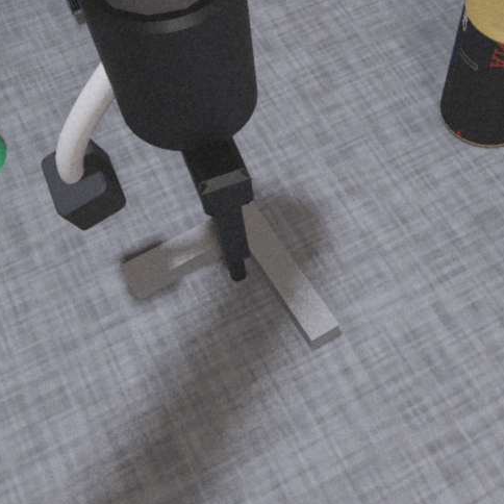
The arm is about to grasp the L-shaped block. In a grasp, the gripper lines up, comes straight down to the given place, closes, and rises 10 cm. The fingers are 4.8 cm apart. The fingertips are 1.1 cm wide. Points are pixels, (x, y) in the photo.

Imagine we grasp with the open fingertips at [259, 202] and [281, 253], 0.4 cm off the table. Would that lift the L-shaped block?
No.
